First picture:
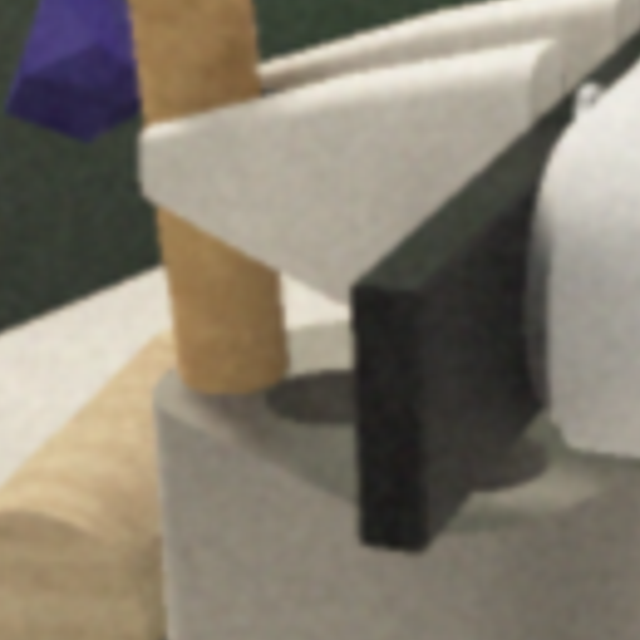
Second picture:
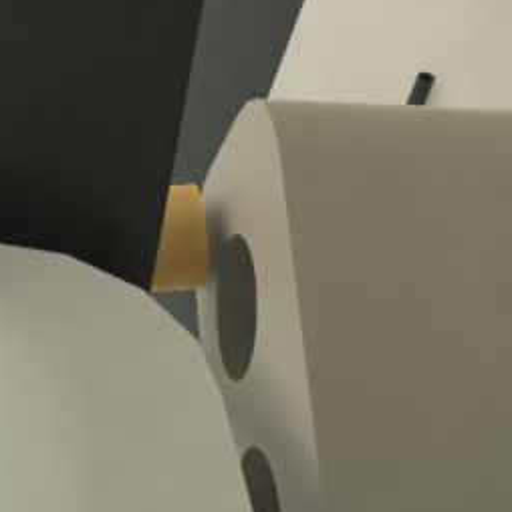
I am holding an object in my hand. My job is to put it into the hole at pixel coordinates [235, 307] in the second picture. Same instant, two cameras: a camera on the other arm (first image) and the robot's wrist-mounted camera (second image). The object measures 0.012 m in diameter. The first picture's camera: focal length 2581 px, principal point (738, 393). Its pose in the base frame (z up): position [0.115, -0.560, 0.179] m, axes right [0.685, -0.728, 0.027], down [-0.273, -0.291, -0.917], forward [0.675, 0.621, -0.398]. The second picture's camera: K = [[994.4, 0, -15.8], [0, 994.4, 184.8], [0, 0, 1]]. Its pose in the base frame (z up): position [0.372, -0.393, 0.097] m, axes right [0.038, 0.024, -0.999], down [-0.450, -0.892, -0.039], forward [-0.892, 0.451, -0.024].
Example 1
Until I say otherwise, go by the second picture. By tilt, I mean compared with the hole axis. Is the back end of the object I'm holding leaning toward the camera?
No.

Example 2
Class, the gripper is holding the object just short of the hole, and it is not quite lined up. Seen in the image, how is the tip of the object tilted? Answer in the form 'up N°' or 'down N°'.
up 6°

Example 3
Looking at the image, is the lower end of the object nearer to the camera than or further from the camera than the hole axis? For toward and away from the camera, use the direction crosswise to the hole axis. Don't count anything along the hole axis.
further

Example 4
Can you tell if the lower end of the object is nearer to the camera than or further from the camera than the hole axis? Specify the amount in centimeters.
further, 0.92 cm

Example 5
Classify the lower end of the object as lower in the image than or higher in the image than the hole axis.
higher

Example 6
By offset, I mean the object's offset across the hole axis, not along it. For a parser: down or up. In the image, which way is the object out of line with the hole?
up
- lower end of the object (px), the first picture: (234, 366)
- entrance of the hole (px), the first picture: (337, 396)
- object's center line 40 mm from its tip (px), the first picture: (193, 23)
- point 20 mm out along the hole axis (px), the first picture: (330, 221)
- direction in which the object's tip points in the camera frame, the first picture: [0.00, 0.86, 0.51]
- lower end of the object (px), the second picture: (198, 236)
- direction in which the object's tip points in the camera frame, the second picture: [1.00, -0.07, -0.05]
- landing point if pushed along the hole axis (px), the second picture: (214, 236)
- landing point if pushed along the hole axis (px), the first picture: (235, 382)

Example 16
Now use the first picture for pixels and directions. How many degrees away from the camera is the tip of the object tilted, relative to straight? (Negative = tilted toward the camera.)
7°
